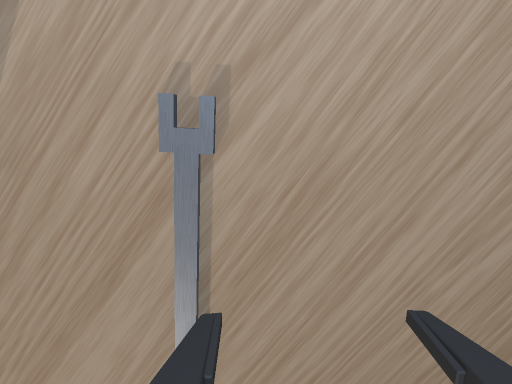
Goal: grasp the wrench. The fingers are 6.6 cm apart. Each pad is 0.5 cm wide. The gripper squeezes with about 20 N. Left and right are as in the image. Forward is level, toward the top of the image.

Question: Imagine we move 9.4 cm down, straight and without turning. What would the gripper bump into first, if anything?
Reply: Nothing

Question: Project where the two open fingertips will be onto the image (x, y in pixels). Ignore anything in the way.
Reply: (235, 227) and (335, 226)

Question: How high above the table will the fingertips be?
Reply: 4.0 cm
